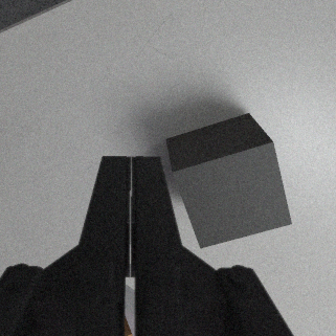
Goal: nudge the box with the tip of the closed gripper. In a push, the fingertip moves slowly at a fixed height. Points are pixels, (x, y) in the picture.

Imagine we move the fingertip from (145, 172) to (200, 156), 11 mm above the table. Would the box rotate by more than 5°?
Yes
